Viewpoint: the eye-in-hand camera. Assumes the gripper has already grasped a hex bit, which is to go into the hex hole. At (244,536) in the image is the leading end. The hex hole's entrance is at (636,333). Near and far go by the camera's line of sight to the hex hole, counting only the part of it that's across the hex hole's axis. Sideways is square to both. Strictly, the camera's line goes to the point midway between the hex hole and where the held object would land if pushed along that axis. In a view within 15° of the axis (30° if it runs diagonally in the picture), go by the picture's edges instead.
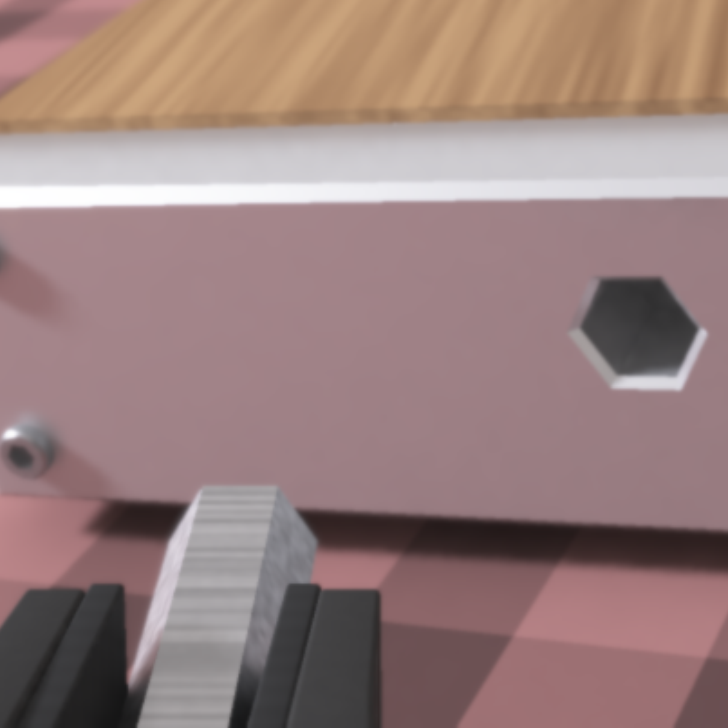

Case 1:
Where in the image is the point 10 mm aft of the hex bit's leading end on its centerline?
(221,640)
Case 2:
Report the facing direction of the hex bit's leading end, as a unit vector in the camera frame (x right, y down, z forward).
[0.00, -0.35, 0.94]
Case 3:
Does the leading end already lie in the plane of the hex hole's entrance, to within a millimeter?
no
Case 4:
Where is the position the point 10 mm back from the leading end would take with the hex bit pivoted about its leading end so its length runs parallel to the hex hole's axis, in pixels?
(161,642)
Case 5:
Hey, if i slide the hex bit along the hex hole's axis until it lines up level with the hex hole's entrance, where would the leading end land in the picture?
(444,280)
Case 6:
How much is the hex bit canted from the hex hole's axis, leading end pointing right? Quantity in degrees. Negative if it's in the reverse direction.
-15
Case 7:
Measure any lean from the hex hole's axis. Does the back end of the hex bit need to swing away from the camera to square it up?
Yes
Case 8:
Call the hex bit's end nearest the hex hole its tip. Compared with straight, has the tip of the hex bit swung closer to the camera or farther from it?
farther
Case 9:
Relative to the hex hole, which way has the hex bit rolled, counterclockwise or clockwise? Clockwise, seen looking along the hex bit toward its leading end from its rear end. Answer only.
clockwise
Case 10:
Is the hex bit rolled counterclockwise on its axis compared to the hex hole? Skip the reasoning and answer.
no
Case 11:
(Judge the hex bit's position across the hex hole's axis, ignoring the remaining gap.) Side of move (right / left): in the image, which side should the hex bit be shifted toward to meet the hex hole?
Right
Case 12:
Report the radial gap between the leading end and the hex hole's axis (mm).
15
